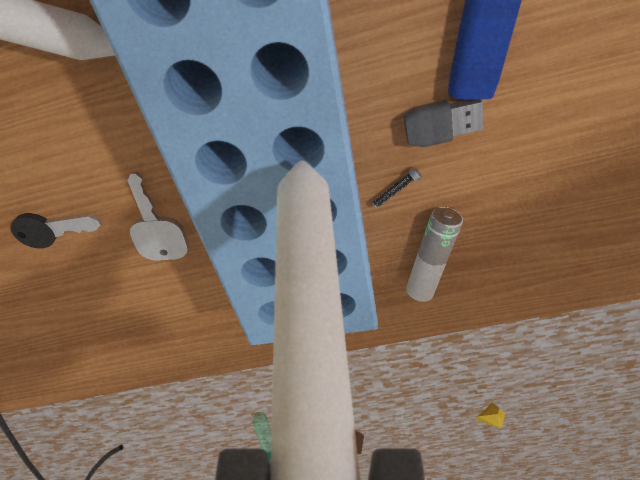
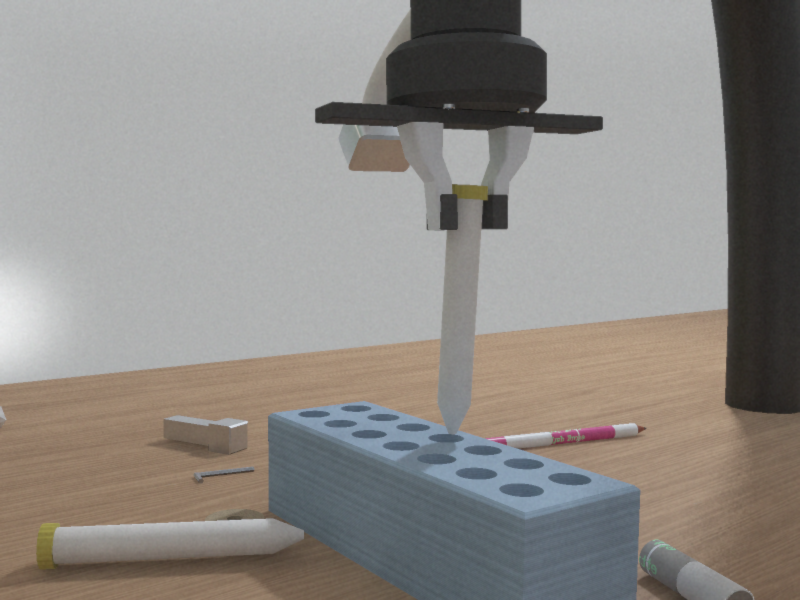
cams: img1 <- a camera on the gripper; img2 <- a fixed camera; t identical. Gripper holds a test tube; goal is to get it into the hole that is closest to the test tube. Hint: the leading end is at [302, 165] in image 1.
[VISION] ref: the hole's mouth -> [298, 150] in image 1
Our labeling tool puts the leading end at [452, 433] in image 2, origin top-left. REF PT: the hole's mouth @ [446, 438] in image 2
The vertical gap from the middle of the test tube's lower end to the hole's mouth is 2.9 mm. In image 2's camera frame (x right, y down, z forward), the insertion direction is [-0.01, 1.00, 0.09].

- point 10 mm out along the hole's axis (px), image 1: [298, 168]
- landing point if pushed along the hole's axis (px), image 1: [302, 160]
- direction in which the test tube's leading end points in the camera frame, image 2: [-0.05, 0.99, 0.10]
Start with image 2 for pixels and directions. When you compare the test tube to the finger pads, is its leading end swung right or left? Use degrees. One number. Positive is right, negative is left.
-3
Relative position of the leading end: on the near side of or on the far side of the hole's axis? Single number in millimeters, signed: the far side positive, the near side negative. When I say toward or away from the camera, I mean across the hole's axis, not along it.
-2.7
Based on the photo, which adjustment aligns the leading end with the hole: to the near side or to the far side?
far side
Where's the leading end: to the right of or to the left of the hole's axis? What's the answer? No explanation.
right
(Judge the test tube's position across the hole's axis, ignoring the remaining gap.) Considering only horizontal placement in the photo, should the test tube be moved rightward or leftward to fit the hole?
It should be moved leftward.
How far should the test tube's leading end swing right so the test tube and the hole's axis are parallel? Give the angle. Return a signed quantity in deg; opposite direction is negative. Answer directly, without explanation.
+2
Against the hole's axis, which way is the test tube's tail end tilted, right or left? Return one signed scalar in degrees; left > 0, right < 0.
-2
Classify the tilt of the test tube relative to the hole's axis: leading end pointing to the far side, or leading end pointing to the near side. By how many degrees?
0 degrees
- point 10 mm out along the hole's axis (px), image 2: [446, 415]
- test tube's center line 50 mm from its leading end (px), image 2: [459, 317]
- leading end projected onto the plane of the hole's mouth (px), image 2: [452, 439]
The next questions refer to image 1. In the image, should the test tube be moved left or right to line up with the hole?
Left
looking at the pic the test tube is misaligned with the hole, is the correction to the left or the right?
to the left
